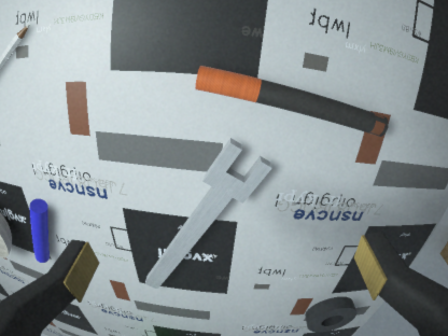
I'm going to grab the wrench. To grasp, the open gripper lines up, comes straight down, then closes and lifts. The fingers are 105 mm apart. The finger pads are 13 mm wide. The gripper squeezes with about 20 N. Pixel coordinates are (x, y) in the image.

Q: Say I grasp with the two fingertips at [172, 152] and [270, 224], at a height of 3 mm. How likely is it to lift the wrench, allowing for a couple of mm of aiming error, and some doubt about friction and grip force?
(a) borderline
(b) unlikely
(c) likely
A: a
